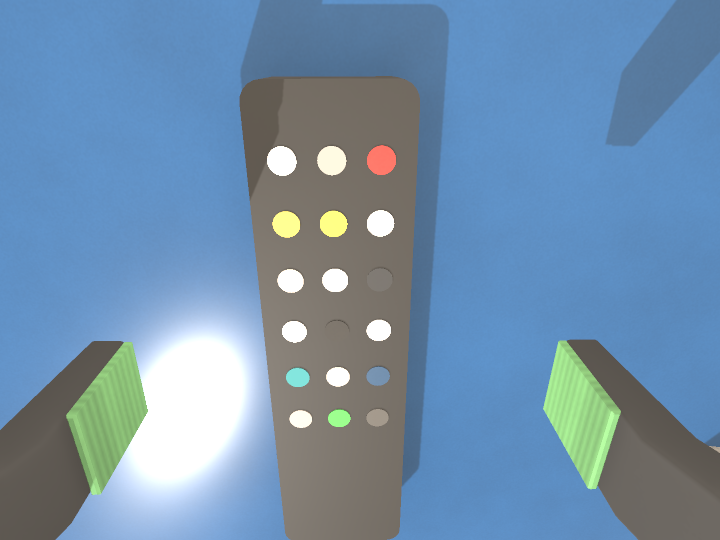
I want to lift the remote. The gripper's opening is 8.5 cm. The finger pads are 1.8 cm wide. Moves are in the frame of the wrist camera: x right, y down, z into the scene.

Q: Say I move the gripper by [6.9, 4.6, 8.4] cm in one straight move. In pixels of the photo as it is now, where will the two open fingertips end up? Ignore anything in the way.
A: [420, 443] and [635, 441]

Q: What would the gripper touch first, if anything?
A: The remote

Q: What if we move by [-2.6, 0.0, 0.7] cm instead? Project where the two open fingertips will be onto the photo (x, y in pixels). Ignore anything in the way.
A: [40, 369] and [422, 367]

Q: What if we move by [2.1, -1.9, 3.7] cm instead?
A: [277, 282] and [570, 282]

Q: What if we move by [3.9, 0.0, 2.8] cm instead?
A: [337, 353] and [649, 352]

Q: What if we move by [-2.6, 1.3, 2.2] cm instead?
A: [80, 408] and [414, 406]

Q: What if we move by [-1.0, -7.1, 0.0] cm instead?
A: [91, 32] and [500, 38]
